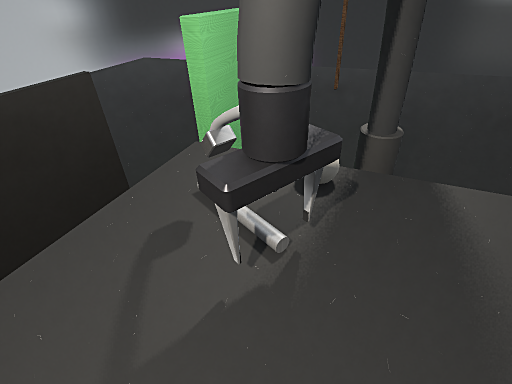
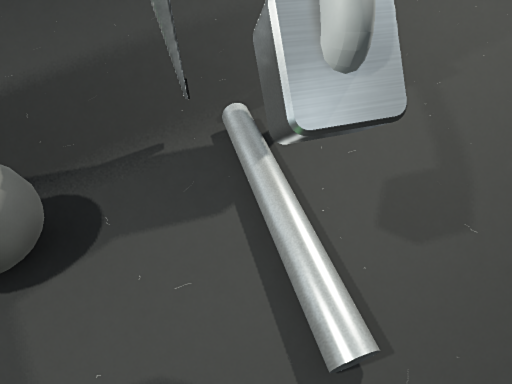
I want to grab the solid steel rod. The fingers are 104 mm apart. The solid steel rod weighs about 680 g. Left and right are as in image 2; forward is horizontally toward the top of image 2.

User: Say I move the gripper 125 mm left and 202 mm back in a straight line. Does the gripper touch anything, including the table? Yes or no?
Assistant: Yes
